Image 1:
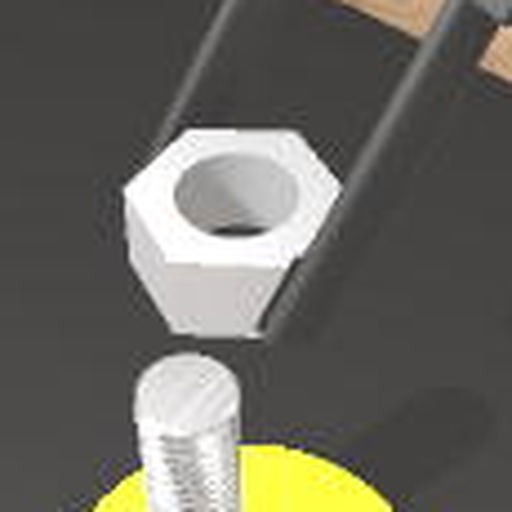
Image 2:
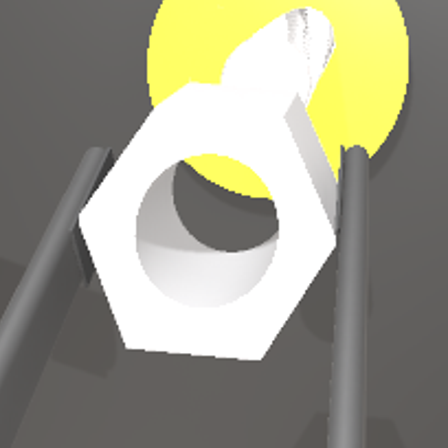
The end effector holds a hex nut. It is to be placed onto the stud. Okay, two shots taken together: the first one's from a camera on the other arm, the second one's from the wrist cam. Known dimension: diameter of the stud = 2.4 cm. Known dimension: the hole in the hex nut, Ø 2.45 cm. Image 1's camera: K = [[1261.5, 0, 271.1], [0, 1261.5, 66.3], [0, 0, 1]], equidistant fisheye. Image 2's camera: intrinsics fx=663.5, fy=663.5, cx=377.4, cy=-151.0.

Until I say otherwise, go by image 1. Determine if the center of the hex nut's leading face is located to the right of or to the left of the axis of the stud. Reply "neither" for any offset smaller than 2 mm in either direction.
right
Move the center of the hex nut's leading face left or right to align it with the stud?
left
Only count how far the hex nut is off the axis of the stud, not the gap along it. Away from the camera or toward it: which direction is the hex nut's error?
Away from the camera.
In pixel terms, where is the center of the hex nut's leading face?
(237, 266)
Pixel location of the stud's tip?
(187, 391)
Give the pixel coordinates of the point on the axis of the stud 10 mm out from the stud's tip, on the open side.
(185, 363)
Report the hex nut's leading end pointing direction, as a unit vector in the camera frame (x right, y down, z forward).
[-0.01, 0.80, 0.60]
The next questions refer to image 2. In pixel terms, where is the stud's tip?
(265, 83)
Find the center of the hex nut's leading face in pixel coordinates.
(233, 186)
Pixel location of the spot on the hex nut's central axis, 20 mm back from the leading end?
(207, 229)
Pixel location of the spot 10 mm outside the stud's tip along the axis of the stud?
(258, 91)
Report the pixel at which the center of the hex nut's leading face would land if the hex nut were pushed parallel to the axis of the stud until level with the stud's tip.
(263, 139)
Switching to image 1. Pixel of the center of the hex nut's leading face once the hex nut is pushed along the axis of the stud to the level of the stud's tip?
(239, 368)
